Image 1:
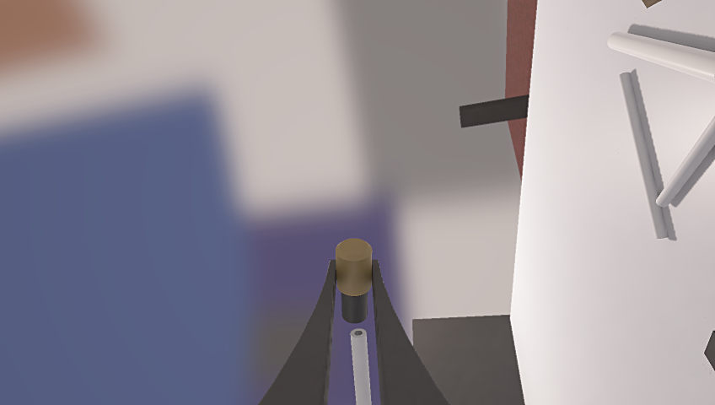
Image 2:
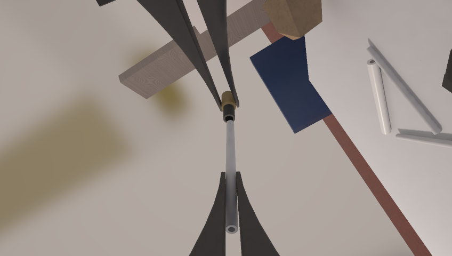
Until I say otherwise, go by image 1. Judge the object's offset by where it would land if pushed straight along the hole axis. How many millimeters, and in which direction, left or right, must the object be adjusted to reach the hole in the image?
1.4 mm, left
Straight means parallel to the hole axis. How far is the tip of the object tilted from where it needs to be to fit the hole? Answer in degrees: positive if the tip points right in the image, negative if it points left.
-3°
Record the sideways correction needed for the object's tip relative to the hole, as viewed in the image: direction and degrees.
Right, 3°
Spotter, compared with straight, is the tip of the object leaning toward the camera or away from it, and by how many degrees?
Away from the camera, 14°
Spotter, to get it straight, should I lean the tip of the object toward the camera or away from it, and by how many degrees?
Toward the camera, 14°
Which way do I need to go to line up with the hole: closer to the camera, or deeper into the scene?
Deeper into the scene.
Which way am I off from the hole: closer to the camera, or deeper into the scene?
Closer to the camera.
